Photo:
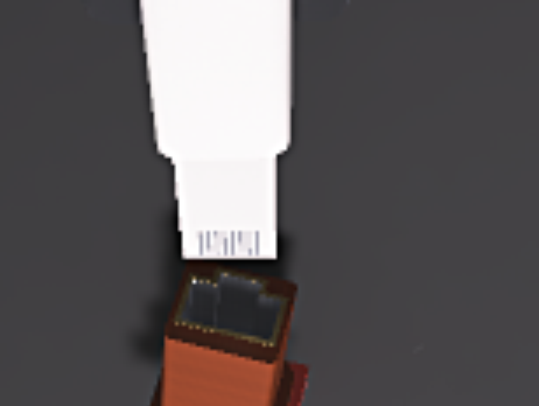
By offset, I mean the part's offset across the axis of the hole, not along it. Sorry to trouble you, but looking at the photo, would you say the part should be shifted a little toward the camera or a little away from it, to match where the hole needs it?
toward
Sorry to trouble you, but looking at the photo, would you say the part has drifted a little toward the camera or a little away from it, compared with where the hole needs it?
away
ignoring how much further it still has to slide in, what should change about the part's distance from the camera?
make it closer
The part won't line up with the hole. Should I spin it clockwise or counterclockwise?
Spin it 11° clockwise.
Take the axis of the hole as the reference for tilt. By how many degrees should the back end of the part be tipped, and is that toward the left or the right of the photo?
8°, toward the right.
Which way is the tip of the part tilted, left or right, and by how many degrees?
Right, 8 degrees
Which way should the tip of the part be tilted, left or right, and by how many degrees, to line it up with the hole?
Left, 8 degrees
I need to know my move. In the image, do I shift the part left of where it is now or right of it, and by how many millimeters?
Right of it, 1.1 mm
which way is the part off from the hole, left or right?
left
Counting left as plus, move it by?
-1.1 mm
